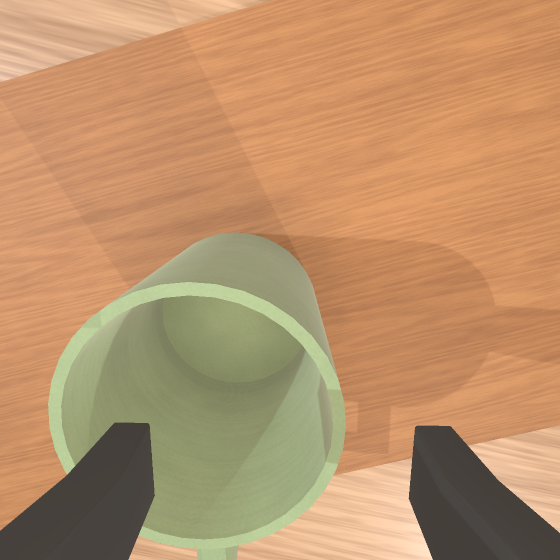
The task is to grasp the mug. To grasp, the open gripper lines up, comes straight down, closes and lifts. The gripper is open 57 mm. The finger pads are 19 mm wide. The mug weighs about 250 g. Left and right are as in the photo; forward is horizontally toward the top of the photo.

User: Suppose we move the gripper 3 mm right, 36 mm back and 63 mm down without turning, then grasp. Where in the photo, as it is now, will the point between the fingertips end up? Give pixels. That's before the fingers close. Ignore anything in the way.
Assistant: (290, 437)

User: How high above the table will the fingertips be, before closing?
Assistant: 61 mm

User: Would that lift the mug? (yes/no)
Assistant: no
